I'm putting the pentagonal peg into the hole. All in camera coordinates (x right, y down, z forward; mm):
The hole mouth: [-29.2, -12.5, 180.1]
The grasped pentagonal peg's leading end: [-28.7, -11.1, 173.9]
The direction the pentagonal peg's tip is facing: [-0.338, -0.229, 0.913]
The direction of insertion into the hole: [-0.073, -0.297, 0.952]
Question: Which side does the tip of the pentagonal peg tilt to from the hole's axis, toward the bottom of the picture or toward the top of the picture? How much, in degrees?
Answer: 3° down

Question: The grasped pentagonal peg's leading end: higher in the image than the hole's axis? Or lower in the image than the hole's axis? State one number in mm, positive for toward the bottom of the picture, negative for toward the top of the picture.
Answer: -0.5

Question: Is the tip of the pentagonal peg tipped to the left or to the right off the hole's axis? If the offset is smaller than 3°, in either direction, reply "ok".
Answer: Left
